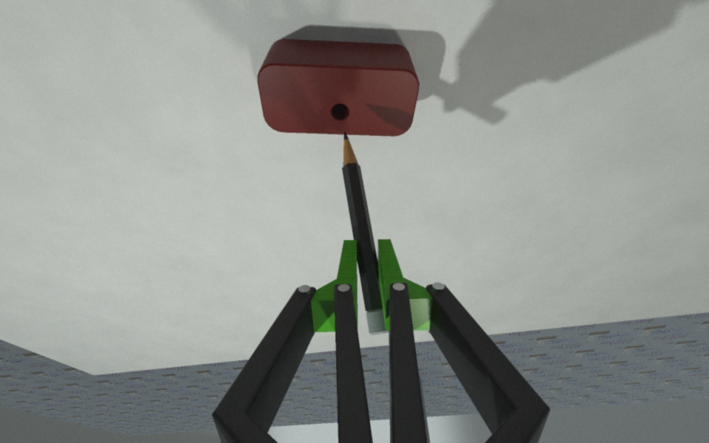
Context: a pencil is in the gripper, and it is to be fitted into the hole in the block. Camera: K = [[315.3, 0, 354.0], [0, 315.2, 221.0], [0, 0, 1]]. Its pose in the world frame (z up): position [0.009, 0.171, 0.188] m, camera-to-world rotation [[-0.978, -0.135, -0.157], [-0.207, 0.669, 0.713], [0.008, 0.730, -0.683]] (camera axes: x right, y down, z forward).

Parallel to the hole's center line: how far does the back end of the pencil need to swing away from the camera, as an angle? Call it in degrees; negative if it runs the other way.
-25
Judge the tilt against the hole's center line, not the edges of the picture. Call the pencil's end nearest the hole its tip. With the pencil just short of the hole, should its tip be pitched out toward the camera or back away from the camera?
Back away from the camera
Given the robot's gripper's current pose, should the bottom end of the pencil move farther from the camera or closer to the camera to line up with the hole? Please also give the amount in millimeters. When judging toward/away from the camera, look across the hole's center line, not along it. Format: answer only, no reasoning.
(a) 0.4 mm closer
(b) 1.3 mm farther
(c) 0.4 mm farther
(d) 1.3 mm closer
b
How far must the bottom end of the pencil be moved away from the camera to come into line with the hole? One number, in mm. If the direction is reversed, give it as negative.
1.3
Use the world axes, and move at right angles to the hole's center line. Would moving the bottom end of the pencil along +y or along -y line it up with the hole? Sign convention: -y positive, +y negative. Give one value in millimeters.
-1.8
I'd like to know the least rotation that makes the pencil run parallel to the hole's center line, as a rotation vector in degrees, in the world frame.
[23, 14, 0]
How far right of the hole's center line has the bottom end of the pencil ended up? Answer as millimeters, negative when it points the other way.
3.3
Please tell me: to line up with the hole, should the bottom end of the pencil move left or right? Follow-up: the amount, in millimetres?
Left, 3.3 mm
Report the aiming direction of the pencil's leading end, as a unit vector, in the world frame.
[0.24, -0.39, -0.89]
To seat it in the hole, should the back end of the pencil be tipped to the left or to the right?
left
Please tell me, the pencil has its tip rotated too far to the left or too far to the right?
Too far to the left.
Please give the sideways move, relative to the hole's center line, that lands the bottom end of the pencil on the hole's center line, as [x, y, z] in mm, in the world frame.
[3.1, 1.8, 0.0]
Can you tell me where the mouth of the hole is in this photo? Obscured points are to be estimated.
(340, 112)
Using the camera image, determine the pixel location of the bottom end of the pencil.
(344, 132)
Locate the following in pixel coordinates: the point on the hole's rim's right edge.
(348, 112)
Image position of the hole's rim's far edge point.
(339, 120)
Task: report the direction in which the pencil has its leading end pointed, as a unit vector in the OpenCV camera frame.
[-0.16, -0.94, 0.30]
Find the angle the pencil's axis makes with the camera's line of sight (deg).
57°
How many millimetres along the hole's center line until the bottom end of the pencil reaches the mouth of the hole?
25.4 mm
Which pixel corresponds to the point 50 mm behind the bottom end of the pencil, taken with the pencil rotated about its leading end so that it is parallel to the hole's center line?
(343, 188)
